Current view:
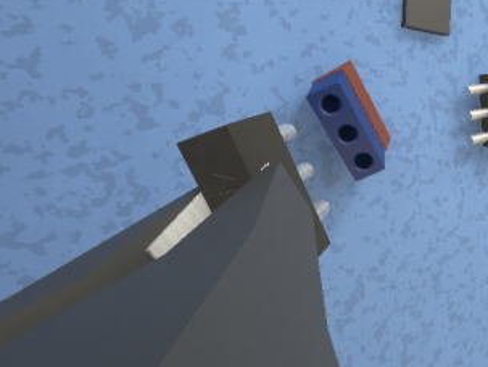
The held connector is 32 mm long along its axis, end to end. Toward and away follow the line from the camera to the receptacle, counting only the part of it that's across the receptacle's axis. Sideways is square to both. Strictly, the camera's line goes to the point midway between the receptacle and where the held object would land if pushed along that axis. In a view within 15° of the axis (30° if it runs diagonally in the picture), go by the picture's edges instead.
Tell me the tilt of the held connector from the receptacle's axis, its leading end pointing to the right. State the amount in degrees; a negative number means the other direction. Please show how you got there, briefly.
Leading end at (305, 170)
10 mm back along its center line: (288, 181)
If it were straight, that would be at (299, 186)
The difference has a component of 12.3 px to the left
At about 3.98 px/mm, that's 12.3 / 3.98 = 3.1 mm
Its back end leans asin(3.1 / 10) = 18° that way, so its leading end points to the right
So: 18
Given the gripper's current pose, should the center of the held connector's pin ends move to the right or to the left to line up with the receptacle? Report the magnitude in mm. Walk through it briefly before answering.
Leading end at (305, 170), receptacle at (347, 134)
Gap along the axis ≈ 26.9 mm
Pushed straight in, it lands at (317, 135)
Its miss has a component of 28.5 px to the left
Scale that way ≈ 2.99 px/mm
Offset = 28.5 / 2.99 = 9.5 mm
So: 9.5 mm right
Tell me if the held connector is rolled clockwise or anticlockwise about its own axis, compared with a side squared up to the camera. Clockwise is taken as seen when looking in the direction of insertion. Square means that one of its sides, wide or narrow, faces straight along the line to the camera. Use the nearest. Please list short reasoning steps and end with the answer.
Across its leading end, its midline runs from (285, 124) to (325, 213)
Square to the camera, that would run from (276, 129) to (334, 209)
So it's rolled about 13° clockwise
So: clockwise
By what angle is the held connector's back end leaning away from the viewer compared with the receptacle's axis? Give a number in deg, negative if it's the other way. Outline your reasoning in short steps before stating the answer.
Leading end at (305, 170)
10 mm back along its center line: (288, 181)
If it were straight, that would be at (299, 186)
The difference has a component of 2.2 px toward the viewer
At about 3.29 px/mm, that's 2.2 / 3.29 = 0.7 mm
Its back end leans asin(0.7 / 10) = 4° that way, so its leading end points away from the viewer
So: -4
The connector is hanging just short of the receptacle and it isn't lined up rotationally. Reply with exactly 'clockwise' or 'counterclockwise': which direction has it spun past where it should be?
clockwise
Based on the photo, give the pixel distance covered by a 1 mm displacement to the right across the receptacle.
2.9
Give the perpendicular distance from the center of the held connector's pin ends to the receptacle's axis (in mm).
10.0
